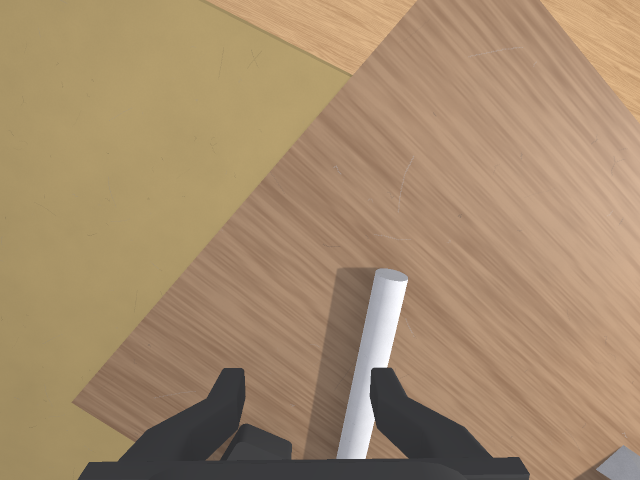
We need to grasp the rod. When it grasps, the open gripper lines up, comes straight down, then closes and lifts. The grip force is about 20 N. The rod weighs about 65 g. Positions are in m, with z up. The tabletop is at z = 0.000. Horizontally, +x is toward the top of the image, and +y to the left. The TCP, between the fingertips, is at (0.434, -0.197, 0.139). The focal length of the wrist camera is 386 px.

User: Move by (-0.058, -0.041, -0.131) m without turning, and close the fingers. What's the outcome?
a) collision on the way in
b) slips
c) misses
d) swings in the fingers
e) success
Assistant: e

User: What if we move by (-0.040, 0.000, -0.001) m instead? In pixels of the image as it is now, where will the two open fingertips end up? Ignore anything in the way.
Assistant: (251, 467) and (366, 466)

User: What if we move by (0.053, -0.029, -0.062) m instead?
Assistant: (319, 207) and (413, 207)
